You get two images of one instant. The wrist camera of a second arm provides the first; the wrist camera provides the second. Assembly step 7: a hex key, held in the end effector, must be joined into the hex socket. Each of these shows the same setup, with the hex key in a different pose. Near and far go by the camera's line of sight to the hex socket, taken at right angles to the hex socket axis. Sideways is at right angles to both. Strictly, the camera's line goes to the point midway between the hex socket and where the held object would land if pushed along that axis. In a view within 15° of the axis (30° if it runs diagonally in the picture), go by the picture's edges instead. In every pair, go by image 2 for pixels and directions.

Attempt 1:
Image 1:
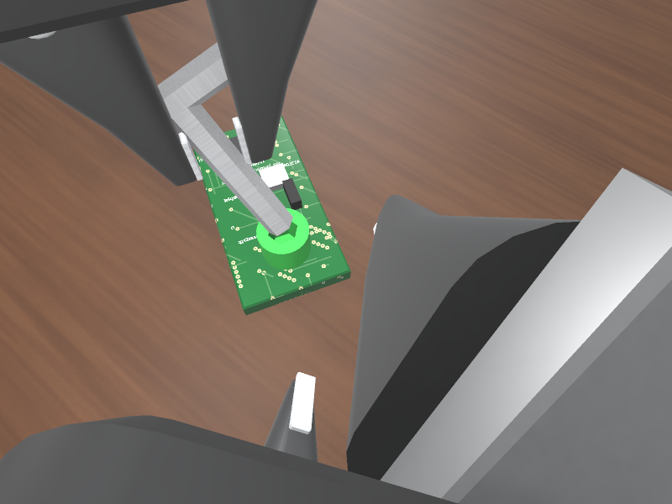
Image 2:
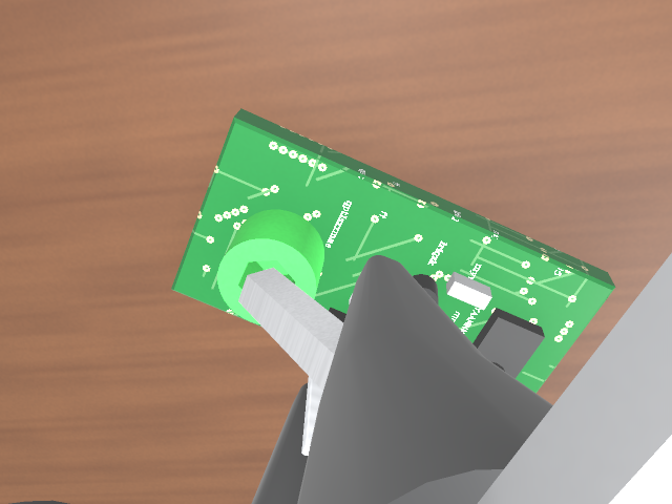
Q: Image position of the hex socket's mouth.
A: [266, 283]
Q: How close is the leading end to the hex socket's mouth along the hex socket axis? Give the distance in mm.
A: 2.8 mm

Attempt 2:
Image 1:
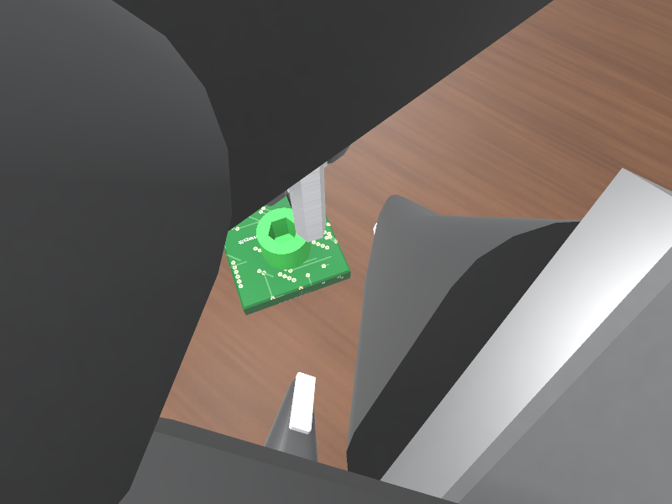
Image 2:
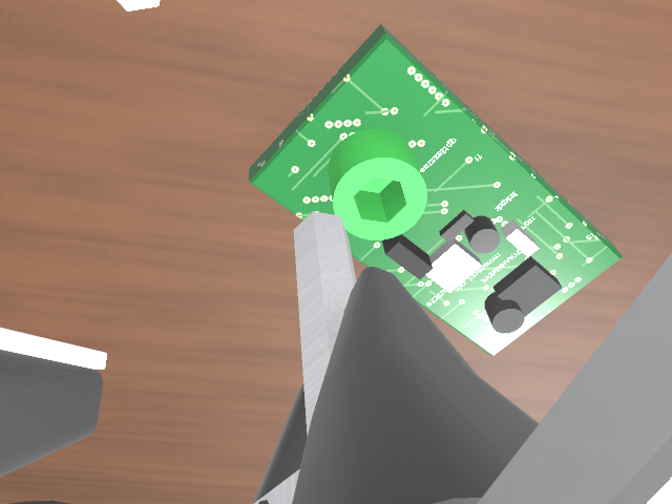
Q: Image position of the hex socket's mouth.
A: [380, 200]
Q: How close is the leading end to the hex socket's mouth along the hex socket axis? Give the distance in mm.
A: 11.2 mm

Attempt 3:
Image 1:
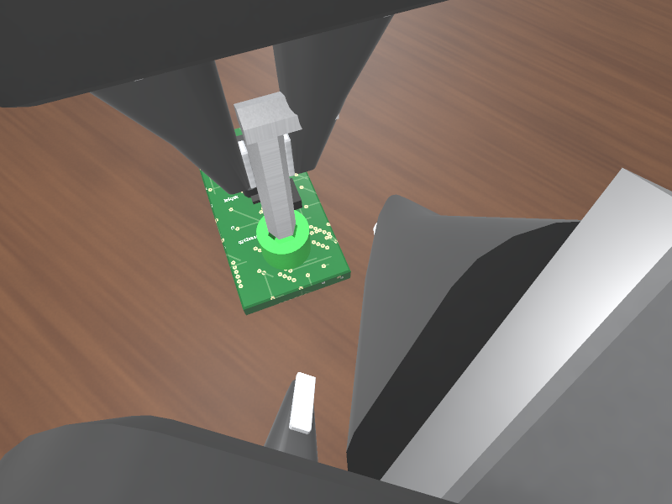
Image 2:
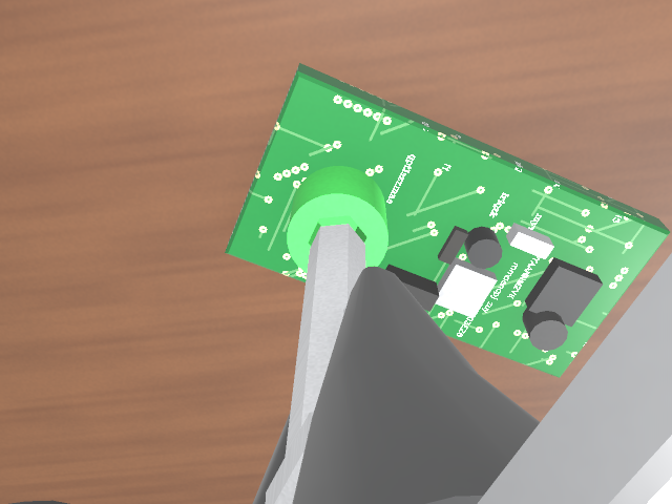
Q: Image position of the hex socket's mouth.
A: [337, 240]
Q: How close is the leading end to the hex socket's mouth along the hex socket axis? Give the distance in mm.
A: 1.7 mm
